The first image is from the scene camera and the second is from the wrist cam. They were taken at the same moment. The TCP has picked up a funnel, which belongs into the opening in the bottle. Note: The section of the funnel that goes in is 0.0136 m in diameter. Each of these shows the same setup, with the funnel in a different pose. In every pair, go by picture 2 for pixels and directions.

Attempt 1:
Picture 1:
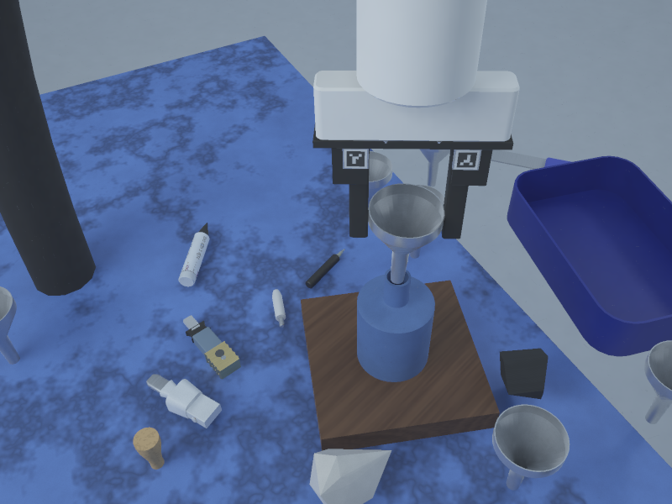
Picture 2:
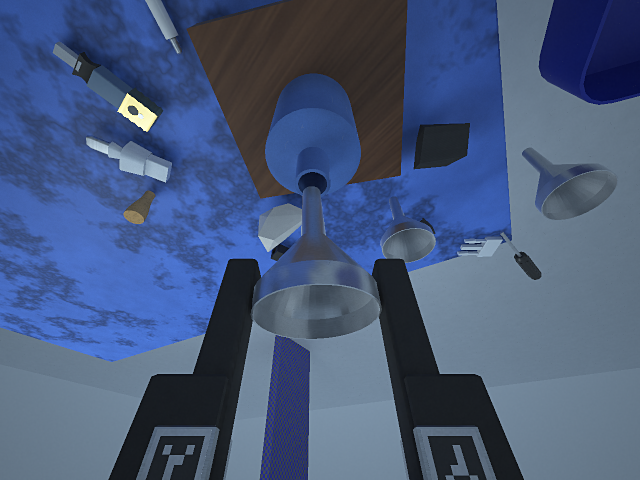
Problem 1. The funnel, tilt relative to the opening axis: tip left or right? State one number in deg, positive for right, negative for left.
-2

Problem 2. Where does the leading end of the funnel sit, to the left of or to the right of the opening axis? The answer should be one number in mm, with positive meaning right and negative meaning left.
-0.5
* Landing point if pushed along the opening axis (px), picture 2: [311, 190]

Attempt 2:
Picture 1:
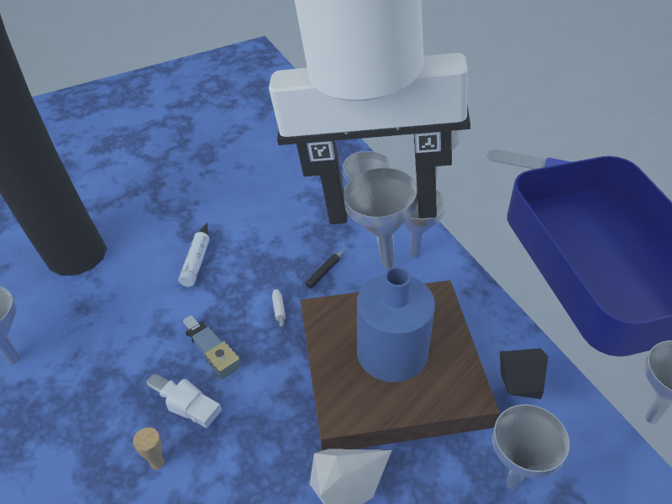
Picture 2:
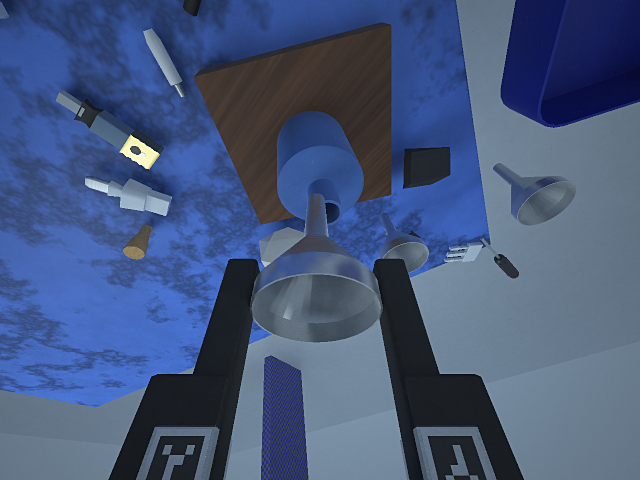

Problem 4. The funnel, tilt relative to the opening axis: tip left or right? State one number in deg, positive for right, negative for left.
+7

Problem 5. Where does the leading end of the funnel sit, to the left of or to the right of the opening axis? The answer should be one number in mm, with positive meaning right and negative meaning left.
-5.1
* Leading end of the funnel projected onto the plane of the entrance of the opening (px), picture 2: [315, 198]

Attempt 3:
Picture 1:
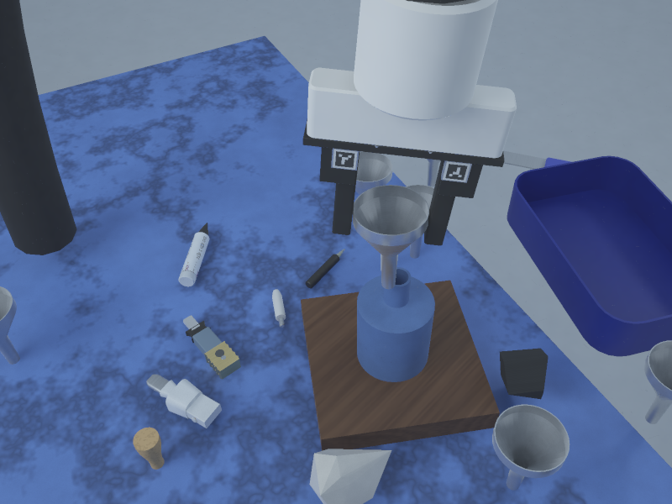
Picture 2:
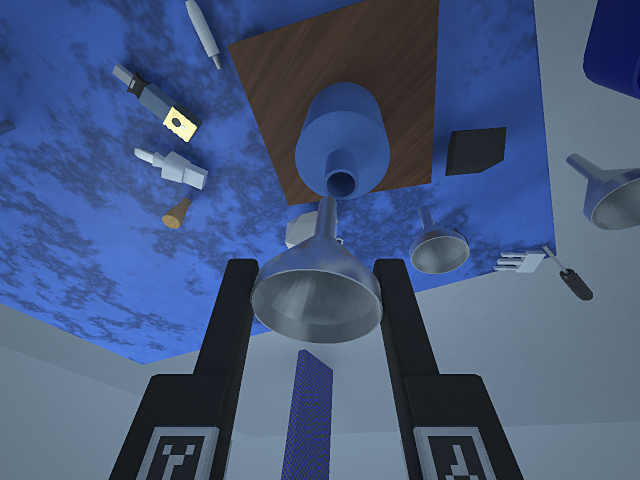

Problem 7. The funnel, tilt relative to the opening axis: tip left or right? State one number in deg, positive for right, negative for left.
+1

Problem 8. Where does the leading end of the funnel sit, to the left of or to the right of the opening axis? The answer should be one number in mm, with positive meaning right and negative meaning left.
-7.1
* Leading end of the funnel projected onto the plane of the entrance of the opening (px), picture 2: [328, 200]

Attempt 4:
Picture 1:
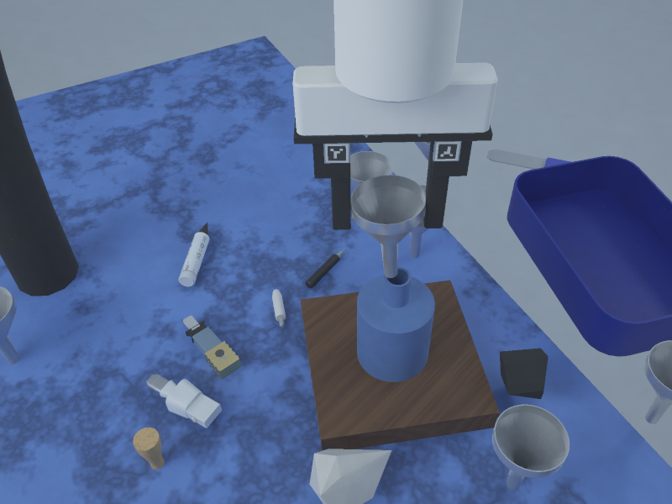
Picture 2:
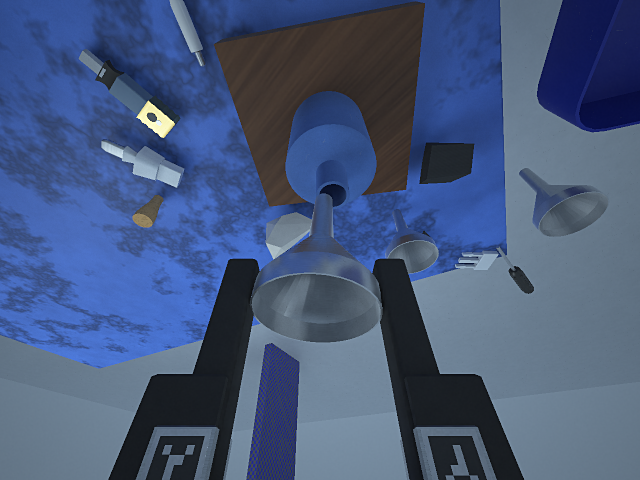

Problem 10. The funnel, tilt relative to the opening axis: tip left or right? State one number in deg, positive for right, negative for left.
+4

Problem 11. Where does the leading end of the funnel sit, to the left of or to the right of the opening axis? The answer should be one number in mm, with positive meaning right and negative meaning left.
-5.8
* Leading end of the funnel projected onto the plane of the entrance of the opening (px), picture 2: [323, 196]

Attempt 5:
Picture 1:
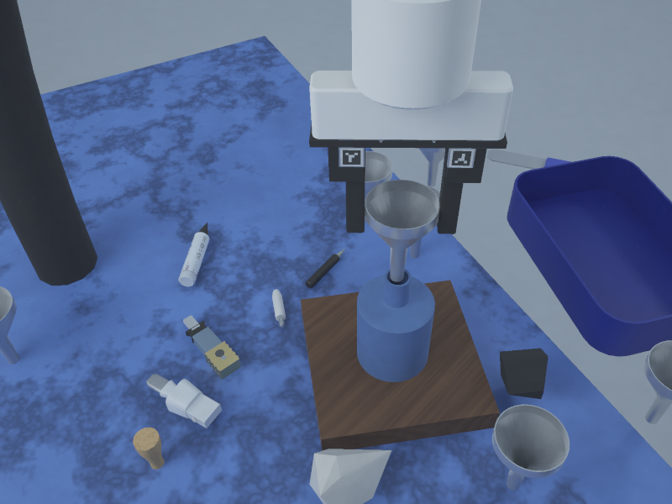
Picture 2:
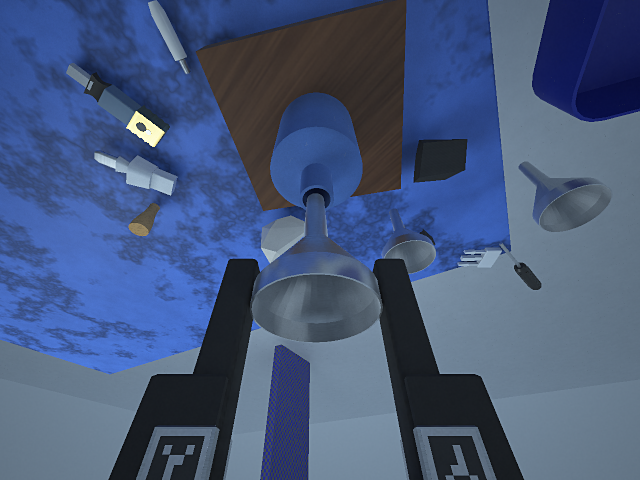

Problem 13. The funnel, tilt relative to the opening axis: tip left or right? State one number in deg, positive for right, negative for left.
0

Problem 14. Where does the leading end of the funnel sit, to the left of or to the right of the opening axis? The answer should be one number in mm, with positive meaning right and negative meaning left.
-0.7
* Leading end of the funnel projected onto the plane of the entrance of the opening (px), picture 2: [315, 200]

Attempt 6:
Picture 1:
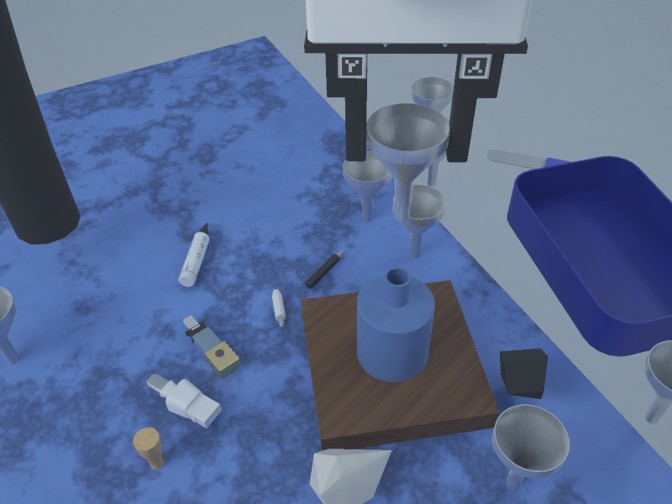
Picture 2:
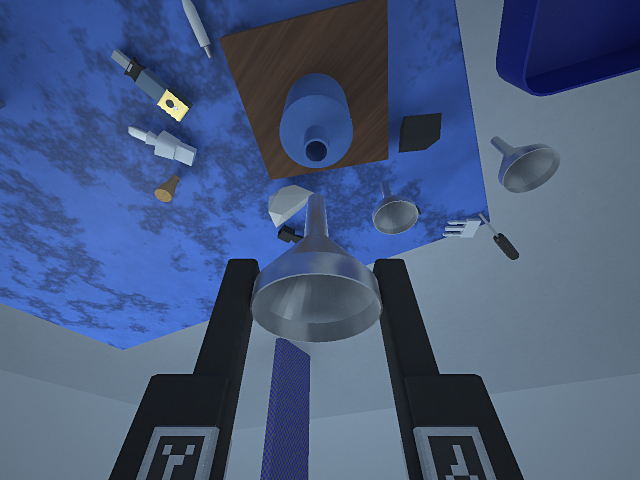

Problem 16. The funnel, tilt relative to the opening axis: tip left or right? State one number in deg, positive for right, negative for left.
0

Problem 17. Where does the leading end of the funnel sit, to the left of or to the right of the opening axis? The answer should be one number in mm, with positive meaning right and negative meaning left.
0.0
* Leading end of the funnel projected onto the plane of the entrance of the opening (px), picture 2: [316, 151]
